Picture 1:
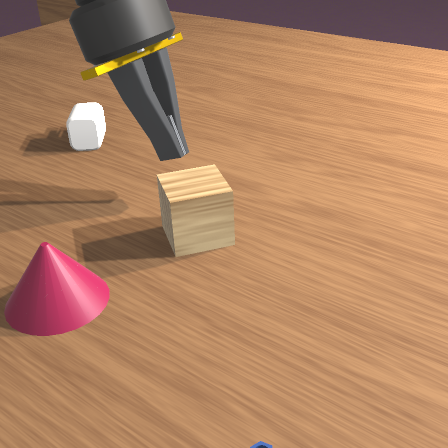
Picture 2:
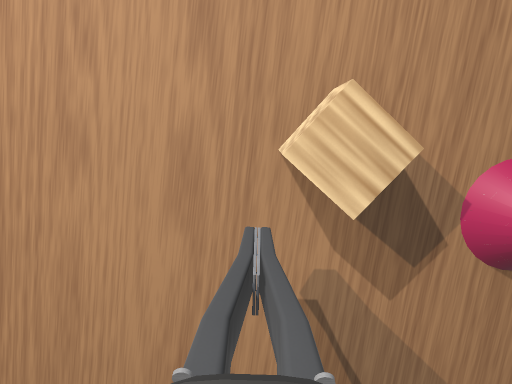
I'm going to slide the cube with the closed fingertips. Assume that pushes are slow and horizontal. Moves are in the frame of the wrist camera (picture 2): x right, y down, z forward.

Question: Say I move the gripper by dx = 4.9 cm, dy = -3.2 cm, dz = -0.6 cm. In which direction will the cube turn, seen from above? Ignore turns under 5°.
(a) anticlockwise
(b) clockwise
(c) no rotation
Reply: a

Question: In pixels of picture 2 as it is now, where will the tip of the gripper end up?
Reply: [369, 174]

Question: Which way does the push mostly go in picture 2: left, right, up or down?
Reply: right

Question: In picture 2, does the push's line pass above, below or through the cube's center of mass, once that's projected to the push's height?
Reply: Below it

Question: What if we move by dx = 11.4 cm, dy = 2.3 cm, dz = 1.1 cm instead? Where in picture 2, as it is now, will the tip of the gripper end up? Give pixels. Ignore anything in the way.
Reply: [494, 290]
